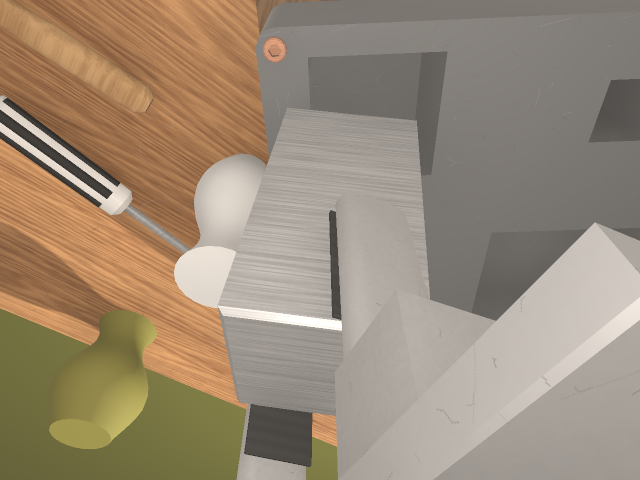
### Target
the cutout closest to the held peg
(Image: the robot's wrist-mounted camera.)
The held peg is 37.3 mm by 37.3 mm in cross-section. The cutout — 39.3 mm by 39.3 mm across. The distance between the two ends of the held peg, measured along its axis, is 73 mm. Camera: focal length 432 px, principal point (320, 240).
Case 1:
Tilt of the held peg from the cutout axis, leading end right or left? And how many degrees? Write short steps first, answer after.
Leading end at (346, 165)
50 mm back along its center line: (330, 287)
If it were straight, that would be at (356, 269)
The difference has a component of 30.6 px left
At about 4.28 px/mm, that's 30.6 / 4.28 = 7.1 mm
Its tail end leans asin(7.1 / 50) = 8° that way, so its leading end points right
Answer: right, 8°

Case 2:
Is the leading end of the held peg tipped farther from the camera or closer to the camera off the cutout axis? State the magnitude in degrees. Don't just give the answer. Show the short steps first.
Leading end at (346, 165)
50 mm back along its center line: (330, 287)
If it were straight, that would be at (356, 269)
The difference has a component of 15.7 px farther from the camera
At about 3.18 px/mm, that's 15.7 / 3.18 = 4.9 mm
Its tail end leans asin(4.9 / 50) = 6° that way, so its leading end points closer to the camera
Answer: closer, 6°

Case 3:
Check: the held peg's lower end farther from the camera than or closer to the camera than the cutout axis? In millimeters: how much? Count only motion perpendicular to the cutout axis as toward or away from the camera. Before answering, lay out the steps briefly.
Leading end at (346, 165), cutout at (374, 121)
Gap along the axis ≈ 4.6 mm
Pushed straight in, it lands at (345, 158)
Its miss has a component of 31.0 px farther from the camera
Scale that way ≈ 2.9 px/mm
Offset = 31.0 / 2.9 = 10.7 mm
Answer: farther, 10.7 mm

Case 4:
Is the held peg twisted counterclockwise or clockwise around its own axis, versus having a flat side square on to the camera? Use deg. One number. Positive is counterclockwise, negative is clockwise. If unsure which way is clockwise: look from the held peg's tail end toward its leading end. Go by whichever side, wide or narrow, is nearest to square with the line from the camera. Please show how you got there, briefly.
Across its leading end, its midline runs from (292, 159) to (401, 171)
Square to the camera, that would run from (292, 158) to (400, 172)
So it's rolled about 1° counterclockwise
Answer: 1

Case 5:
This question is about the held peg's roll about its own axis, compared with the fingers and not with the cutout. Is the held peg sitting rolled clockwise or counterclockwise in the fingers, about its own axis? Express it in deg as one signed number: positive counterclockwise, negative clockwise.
20

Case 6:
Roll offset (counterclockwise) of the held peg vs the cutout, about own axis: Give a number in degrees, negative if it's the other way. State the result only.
-5

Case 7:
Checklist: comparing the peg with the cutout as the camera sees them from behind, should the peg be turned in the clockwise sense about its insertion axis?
No

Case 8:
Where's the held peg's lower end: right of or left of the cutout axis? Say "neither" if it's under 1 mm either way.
left

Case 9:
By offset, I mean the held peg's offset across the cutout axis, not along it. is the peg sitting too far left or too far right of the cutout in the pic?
too far left
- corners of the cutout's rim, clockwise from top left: (307, 57), (447, 51), (431, 175), (314, 179)
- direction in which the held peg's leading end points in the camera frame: [0.12, -0.70, 0.70]
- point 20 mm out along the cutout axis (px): (382, 150)
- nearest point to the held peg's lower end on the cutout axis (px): (376, 127)
